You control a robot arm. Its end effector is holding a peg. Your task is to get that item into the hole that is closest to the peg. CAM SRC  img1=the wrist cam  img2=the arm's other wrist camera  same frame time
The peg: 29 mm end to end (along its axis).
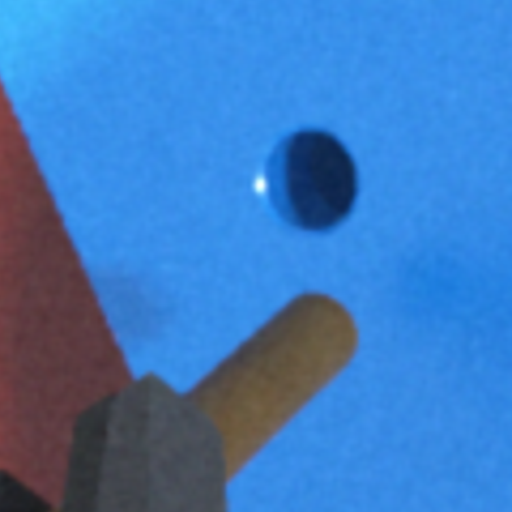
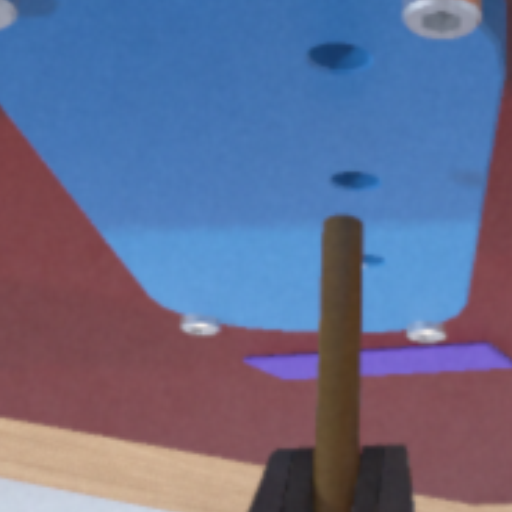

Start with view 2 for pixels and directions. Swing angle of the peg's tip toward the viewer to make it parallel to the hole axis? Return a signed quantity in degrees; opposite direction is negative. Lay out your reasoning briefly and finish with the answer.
If it were straight, the peg would be seen about 71° from end-on
It's seen about 61° from end-on
Its back end leans 71 - 61 = 10° toward the viewer, so its tip points away from the viewer
Answer: +10

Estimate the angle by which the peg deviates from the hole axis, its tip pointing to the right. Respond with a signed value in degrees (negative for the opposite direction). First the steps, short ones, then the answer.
Tip at [342, 224]
20 mm back along its center line: [337, 421]
If it were straight, that would be at [333, 430]
The difference has a component of 4.4 px to the right
At about 10.93 px/mm, that's 4.4 / 10.93 = 0.4 mm
Its back end leans asin(0.4 / 20) = 1° that way, so its tip points to the left
Answer: -1

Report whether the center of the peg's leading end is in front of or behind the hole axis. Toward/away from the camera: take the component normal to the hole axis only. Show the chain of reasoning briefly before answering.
View 2: tip at [342, 224], hole at [354, 181]
View 1: tip at [317, 333], hole at [307, 181]
Let g be the gap along the axis, d the offset away from view 2's camera, and s the offset to the right in view 2
s ≈ -1.0 mm
In view 2 it looks 4.1 mm out along the axis: 0.93 g + 0.36 d = 4.1
In view 1 it looks 6.9 mm across the axis (down is positive): -1.0 d + 0.07 s = 6.9
Solving: g = 7.1 mm, d = -7.0 mm
Answer: in front

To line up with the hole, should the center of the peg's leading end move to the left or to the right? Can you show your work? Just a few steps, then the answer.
Tip at [342, 224], hole at [354, 181]
Gap along the axis ≈ 7.1 mm
Pushed straight in, it lands at [346, 155]
Its miss has a component of 10.0 px to the left
Scale that way ≈ 10.01 px/mm
Offset = 10.0 / 10.01 = 1.0 mm
Answer: right
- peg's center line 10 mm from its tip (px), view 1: [236, 409]
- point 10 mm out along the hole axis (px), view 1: [219, 207]
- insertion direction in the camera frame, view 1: [0.45, -0.17, 0.88]
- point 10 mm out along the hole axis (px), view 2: [350, 275]
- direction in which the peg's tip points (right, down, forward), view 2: [0.01, -0.94, 0.34]
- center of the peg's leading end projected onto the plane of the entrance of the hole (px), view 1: [375, 308]
